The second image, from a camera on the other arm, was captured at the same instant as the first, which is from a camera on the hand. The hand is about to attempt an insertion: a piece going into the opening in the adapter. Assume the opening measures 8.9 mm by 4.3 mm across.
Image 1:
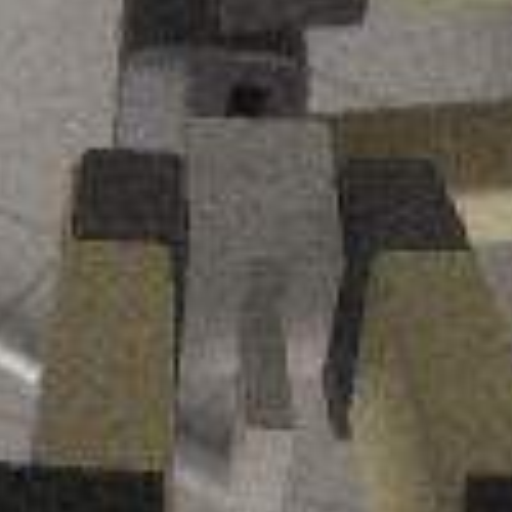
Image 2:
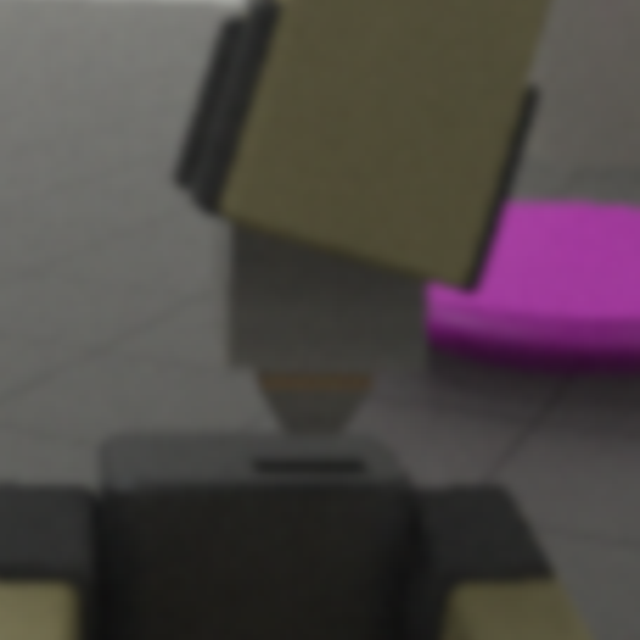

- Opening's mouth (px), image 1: x=246, y=120
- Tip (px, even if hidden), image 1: x=247, y=136
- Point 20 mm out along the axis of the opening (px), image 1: x=252, y=260
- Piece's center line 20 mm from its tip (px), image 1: x=255, y=280
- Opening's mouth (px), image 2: x=309, y=465
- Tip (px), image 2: x=310, y=435
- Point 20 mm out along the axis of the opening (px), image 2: x=318, y=214
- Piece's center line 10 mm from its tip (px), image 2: x=315, y=310
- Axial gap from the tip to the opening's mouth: 2 mm
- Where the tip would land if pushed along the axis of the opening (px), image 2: x=309, y=465
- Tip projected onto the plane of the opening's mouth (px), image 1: x=247, y=120
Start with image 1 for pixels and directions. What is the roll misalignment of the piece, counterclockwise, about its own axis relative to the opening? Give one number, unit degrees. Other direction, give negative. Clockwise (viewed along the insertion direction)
1
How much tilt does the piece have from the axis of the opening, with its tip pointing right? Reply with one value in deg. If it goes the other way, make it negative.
0
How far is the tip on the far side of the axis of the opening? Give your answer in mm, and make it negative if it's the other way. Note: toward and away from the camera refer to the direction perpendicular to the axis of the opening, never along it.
0
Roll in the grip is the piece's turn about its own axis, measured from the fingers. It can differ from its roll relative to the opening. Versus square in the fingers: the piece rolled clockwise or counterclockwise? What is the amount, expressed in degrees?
0°
